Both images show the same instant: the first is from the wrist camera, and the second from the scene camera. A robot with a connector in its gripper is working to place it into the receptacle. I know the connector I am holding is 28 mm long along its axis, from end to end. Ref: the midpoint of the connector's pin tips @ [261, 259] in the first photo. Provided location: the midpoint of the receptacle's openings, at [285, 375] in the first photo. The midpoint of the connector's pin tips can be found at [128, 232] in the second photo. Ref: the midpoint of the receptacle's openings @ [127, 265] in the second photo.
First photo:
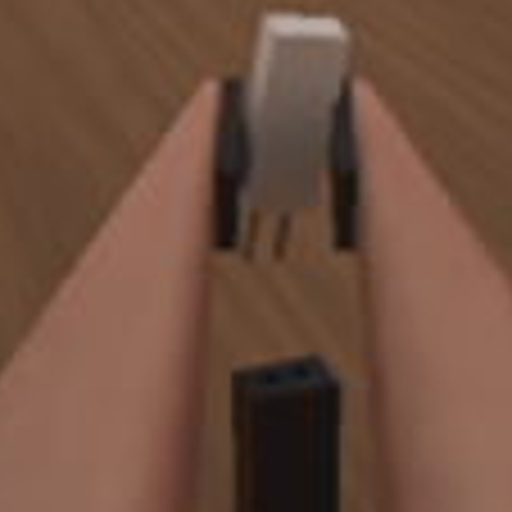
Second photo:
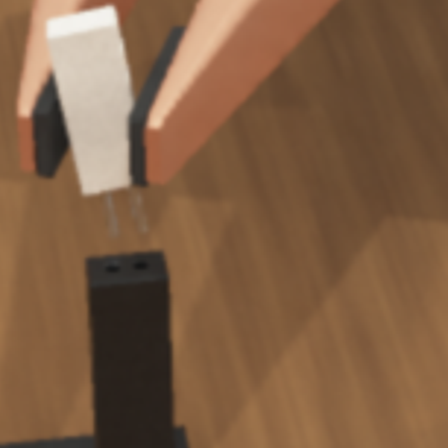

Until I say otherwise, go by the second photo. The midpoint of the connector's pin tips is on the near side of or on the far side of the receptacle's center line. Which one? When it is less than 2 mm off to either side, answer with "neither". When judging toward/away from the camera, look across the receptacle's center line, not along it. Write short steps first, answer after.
The second photo: tip at [128, 232], receptacle at [127, 265]
The first photo: tip at [261, 259], receptacle at [285, 375]
Let g be the gap along the axis, d the offset away from the second photo's camera, and s the offset to the right in the second photo
s ≈ 0.3 mm
In the second photo it looks 3.9 mm out along the axis: 0.84 g + 0.54 d = 3.9
In the first photo it looks 12.6 mm out along the axis: 0.84 g - 0.53 d - 0.15 s = 12.6
Solving: g = 9.9 mm, d = -8.2 mm
Final answer: near side

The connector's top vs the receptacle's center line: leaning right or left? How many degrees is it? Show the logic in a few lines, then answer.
Tip at [128, 232]
20 mm back along its center line: [93, 82]
If it were straight, that would be at [122, 84]
The difference has a component of 28.3 px left
At about 8.62 px/mm, that's 28.3 / 8.62 = 3.3 mm
Its top leans asin(3.3 / 20) = 9° that way, so its tip points right
Final answer: left, 9°

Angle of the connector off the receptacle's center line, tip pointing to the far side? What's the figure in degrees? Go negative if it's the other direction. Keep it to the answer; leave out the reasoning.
-4
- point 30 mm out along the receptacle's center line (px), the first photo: [284, 120]
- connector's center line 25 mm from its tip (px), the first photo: [302, 49]
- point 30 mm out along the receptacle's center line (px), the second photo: [117, 49]
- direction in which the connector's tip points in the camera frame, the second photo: [0.23, 0.76, 0.61]
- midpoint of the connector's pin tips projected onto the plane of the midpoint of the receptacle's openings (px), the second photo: [131, 302]
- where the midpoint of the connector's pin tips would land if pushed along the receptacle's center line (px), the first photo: [262, 337]

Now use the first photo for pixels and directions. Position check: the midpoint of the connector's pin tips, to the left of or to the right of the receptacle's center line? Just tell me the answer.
left

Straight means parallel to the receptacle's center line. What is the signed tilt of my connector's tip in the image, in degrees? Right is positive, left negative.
-10°
